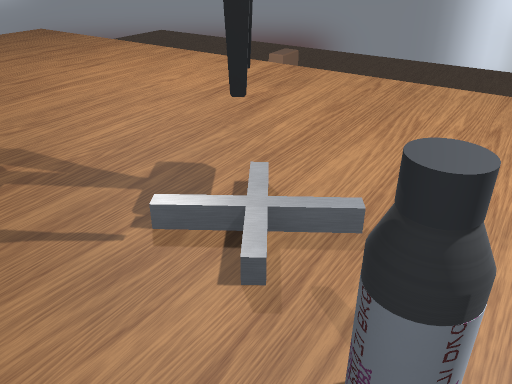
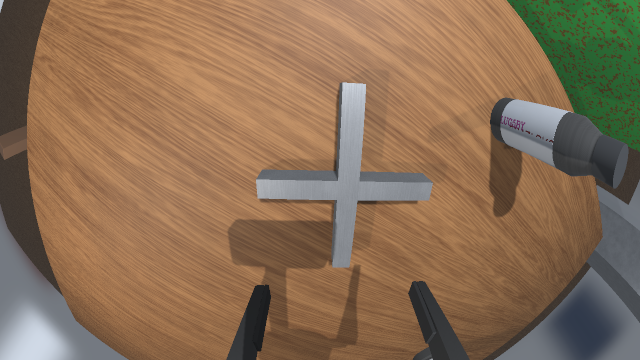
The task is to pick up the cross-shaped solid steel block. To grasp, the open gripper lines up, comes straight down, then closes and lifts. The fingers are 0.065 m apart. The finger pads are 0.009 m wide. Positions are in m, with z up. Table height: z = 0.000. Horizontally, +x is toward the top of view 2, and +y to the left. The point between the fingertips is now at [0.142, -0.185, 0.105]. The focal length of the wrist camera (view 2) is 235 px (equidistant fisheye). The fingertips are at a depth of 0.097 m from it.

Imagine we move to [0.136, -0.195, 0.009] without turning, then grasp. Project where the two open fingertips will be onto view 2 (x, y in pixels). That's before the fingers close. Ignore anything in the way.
[303, 202] and [382, 202]

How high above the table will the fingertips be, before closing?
0.009 m

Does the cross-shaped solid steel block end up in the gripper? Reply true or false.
true
